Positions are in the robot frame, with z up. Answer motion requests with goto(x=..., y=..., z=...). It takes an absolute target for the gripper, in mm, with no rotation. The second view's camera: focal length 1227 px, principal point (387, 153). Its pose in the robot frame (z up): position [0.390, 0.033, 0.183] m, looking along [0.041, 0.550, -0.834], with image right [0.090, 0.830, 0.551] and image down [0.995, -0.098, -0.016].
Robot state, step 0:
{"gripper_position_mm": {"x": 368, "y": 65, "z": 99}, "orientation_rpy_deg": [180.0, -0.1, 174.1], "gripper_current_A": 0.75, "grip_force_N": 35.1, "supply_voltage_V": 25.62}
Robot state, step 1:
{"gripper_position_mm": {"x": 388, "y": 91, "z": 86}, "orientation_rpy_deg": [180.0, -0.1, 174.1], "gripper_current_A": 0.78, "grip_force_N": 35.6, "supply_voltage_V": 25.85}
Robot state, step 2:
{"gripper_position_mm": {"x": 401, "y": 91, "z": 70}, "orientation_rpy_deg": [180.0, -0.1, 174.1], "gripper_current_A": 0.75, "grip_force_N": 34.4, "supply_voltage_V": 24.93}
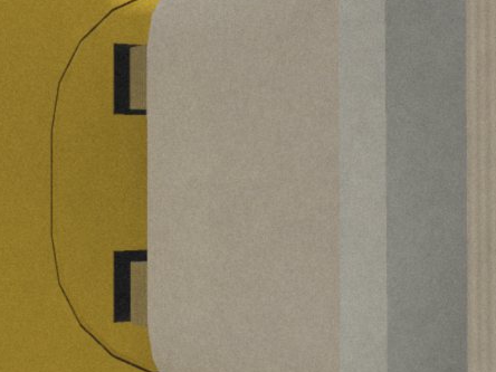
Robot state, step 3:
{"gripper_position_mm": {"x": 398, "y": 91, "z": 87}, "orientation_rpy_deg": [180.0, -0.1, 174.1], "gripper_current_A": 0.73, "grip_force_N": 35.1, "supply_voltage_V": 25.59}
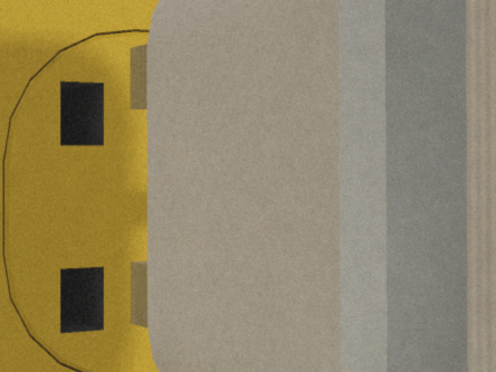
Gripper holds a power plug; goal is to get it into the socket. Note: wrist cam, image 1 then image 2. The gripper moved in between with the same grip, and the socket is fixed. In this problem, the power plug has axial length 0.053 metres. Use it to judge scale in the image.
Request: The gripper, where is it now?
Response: {"x": 398, "y": 91, "z": 87}
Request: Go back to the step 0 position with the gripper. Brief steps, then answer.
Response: Now at {"x": 398, "y": 91, "z": 87}
Move by {"x": -30, "y": -26, "z": 12}
x: 398 - 30 = 368
y: 91 - 26 = 65
z: 87 + 12 = 99
=> goto(x=368, y=65, z=99)
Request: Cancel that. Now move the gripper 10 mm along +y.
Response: goto(x=398, y=101, z=87)
